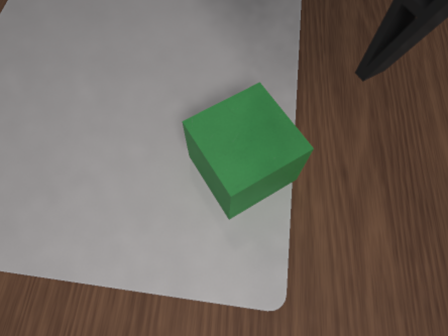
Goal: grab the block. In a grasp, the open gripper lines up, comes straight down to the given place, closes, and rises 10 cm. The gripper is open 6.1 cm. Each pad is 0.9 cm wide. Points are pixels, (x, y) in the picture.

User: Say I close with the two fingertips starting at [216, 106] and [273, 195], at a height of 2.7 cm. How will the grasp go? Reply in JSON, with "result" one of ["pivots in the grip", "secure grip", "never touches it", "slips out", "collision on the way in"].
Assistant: {"result": "secure grip"}
